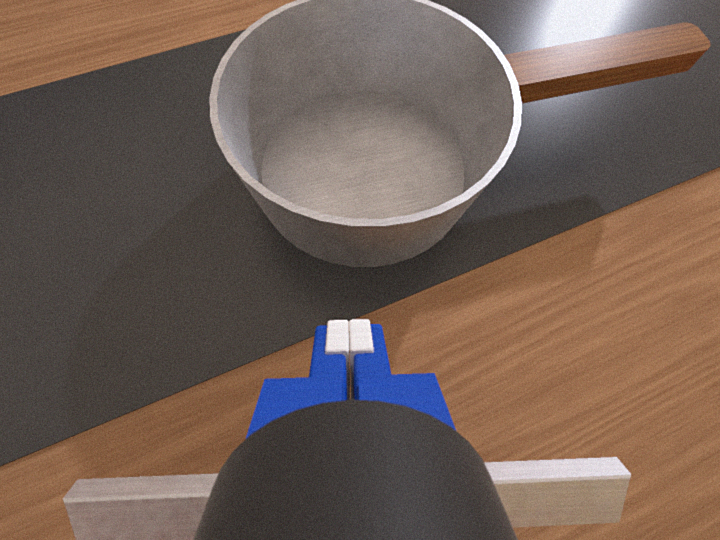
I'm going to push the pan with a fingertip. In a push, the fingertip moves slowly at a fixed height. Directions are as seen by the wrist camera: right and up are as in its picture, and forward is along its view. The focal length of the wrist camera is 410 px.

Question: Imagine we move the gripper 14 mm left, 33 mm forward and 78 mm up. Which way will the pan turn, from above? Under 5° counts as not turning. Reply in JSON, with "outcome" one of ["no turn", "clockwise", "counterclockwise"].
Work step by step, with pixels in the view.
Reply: The push goes from [349, 348] to [320, 164].
In the view, it goes mostly up.
The center of mass is at [375, 143]. Projected to the push's height, it's at [379, 95].
The push's line passes left of the center of mass.
Pushing up, left of the center of mass, turns it clockwise.
Answer: {"outcome": "clockwise"}
